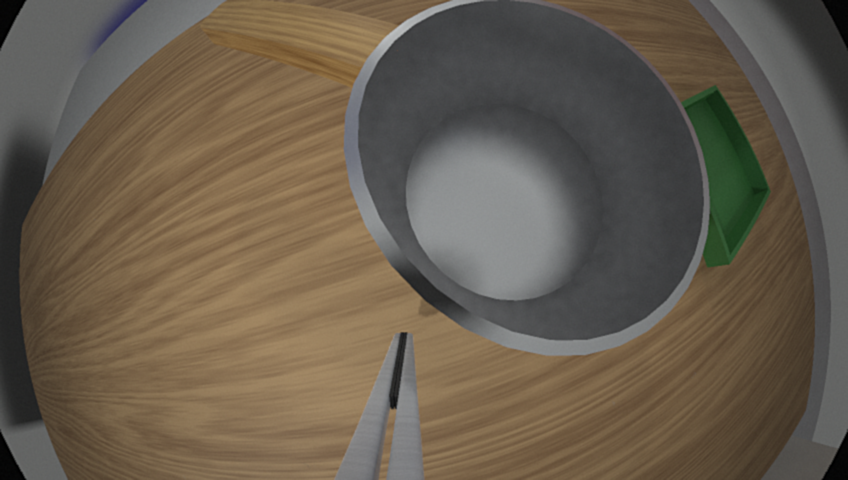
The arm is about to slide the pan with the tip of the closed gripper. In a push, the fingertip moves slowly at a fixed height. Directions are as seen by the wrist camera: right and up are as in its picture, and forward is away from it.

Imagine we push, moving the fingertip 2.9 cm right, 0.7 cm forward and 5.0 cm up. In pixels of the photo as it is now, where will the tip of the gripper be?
(476, 209)

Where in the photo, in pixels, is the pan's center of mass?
(509, 162)

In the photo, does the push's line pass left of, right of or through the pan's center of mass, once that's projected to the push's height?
Through it

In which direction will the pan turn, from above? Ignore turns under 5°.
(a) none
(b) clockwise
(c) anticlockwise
a

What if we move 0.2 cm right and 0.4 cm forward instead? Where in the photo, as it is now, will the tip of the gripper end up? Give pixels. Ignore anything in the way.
(408, 335)

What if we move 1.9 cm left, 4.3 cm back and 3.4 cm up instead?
(310, 257)

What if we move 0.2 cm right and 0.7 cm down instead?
(409, 354)
